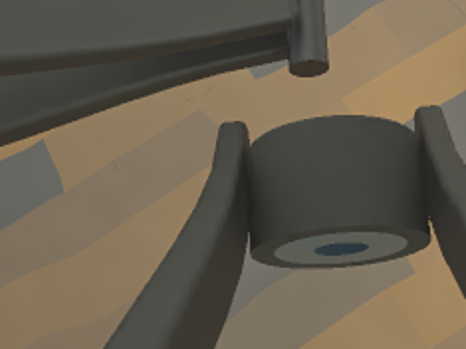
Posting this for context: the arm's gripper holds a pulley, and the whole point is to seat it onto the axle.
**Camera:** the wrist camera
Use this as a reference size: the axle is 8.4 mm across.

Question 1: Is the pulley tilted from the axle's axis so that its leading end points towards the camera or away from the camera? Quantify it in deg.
0°
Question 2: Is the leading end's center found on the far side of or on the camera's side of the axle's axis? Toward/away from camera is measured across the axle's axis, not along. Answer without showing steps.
camera's side
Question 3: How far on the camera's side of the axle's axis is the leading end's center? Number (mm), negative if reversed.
4.7
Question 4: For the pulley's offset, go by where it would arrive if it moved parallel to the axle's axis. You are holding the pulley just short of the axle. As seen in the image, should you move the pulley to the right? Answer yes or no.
No
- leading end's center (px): [333, 146]
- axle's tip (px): [308, 68]
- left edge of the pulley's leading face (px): [247, 152]
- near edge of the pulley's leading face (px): [331, 113]
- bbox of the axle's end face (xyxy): [288, 59, 329, 77]
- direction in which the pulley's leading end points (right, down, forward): [-0.08, -0.91, 0.41]
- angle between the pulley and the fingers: 40°
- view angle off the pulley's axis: 70°
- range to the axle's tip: 16.5 cm
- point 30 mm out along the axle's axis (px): [318, 210]
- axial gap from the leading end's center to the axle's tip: 18.9 mm
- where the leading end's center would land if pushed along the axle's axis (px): [325, 57]
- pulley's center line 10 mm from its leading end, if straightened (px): [337, 196]
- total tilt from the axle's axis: 0°
